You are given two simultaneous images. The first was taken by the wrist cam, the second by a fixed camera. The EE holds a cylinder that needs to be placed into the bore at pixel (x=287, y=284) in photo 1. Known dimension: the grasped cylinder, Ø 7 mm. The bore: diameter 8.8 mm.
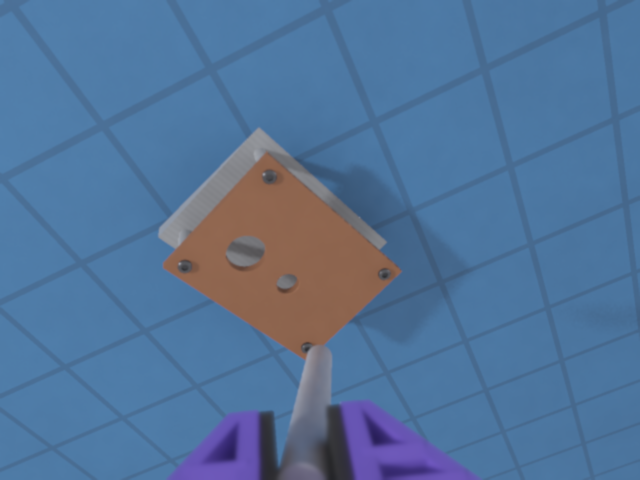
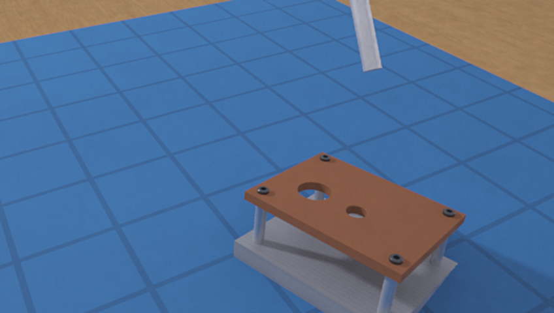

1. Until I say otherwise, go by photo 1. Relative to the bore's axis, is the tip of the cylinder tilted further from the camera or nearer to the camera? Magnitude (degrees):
30.5° further

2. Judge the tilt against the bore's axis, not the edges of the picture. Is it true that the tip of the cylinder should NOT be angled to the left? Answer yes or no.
no

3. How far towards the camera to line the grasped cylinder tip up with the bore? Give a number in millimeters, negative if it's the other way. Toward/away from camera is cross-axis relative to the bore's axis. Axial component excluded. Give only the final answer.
-10.8

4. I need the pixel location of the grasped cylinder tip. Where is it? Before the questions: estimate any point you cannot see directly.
[319, 357]

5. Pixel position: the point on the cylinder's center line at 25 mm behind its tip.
[316, 381]

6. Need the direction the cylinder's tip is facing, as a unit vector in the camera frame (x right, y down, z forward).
[0.04, 0.01, 1.00]

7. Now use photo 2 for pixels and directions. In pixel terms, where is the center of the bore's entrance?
[356, 211]

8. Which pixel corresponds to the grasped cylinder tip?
[372, 70]

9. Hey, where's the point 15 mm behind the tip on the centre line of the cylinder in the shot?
[365, 31]

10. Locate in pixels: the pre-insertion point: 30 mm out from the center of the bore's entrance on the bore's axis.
[369, 146]

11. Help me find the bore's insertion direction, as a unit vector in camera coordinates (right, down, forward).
[-0.09, 0.88, 0.46]

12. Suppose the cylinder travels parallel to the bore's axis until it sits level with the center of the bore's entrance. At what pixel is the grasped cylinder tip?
[349, 197]

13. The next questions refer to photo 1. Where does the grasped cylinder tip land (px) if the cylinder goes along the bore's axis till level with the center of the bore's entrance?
[285, 259]

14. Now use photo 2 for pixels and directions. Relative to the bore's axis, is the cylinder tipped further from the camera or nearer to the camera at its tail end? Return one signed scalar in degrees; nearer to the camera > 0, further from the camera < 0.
-23.2

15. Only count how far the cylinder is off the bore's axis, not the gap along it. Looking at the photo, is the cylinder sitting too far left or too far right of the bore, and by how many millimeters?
Too far left, 3.9 mm

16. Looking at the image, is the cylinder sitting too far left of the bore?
Yes
